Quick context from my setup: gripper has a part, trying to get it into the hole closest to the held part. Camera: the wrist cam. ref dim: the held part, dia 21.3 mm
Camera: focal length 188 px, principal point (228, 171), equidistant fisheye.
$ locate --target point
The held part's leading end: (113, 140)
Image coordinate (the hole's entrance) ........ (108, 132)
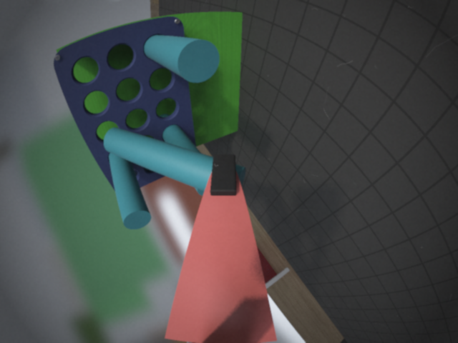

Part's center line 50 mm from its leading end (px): (157, 156)
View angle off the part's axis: 40 deg
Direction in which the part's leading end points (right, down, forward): [-0.92, -0.31, 0.23]
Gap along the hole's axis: 16.7 mm
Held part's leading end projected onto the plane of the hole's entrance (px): (112, 130)

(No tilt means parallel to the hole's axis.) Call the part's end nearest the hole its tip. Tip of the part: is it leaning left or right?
Left.

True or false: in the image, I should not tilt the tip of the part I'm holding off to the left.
True
